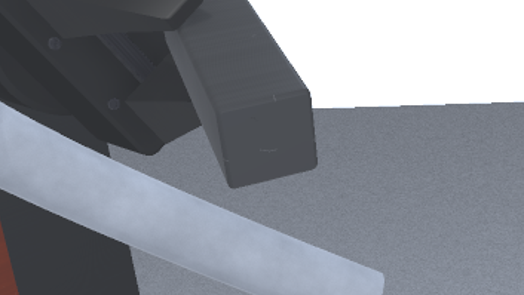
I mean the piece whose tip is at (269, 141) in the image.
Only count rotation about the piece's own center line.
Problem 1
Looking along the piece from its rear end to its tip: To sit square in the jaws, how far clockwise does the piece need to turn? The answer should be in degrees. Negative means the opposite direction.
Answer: +28
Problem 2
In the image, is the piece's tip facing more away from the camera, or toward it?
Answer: Toward
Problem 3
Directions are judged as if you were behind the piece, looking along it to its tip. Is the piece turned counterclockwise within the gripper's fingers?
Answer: Yes
